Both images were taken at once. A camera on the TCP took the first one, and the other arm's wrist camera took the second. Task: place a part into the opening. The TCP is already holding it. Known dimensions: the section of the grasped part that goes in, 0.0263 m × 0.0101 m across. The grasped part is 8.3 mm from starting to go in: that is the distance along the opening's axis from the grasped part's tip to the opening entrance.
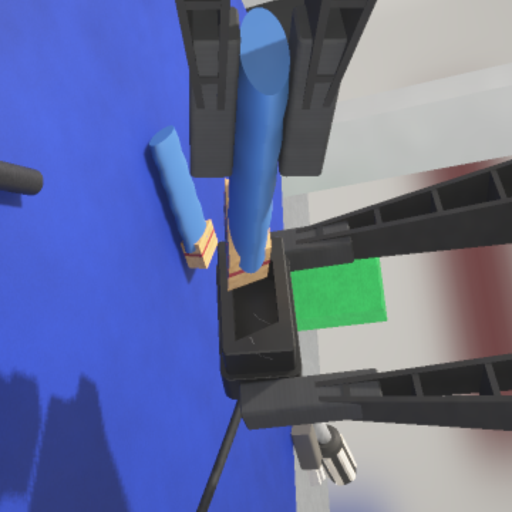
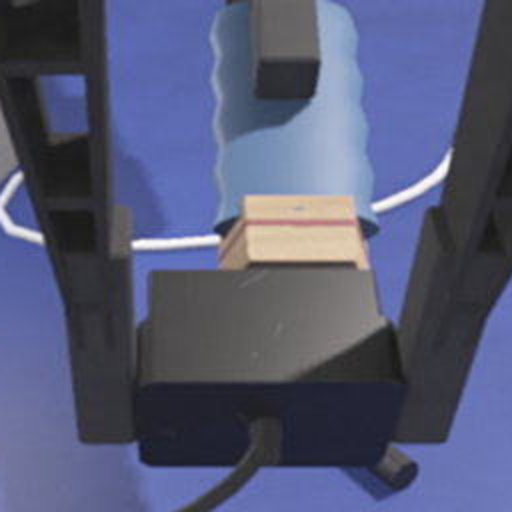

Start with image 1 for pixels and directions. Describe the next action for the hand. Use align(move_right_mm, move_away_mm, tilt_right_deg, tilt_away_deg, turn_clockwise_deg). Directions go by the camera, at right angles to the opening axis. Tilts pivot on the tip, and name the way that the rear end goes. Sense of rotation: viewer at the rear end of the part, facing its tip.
align(1.1, -7.7, -7, 0, 0)
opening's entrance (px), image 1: (253, 291)
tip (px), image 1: (244, 250)
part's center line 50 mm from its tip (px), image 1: (258, 105)
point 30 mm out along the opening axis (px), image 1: (245, 222)
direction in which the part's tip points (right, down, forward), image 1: [0.01, 0.63, 0.77]
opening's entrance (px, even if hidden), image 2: (257, 308)
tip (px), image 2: (299, 278)
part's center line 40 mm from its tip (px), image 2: (288, 106)
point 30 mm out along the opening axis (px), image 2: (248, 186)
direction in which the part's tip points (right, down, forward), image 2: [-0.01, 0.90, -0.44]
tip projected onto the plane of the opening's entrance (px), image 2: (303, 314)
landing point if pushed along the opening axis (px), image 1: (246, 267)

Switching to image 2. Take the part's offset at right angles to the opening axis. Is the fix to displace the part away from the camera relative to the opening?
No
